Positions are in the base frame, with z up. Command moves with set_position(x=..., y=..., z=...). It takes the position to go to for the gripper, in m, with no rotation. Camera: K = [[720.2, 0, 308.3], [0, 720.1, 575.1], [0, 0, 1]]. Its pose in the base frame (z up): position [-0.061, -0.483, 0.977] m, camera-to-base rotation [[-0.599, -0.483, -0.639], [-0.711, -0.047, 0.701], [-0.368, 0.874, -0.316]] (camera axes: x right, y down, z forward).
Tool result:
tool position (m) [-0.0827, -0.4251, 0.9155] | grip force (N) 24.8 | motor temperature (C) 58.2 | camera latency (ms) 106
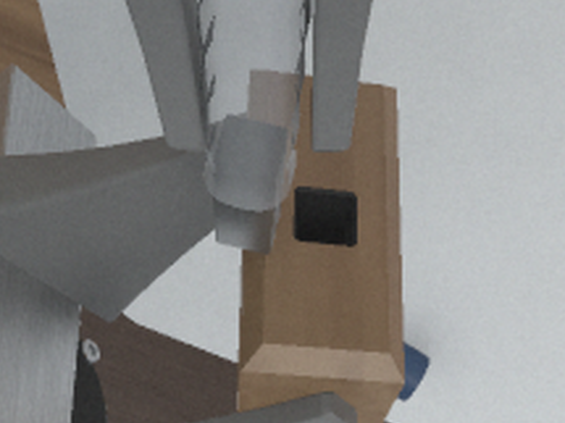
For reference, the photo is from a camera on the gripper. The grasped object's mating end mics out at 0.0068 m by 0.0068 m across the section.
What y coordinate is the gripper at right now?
-0.4251

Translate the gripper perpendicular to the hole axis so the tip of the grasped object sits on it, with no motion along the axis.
set_position(x=-0.0885, y=-0.4304, z=0.9091)

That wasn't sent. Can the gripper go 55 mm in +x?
set_position(x=-0.0277, y=-0.4251, z=0.9155)
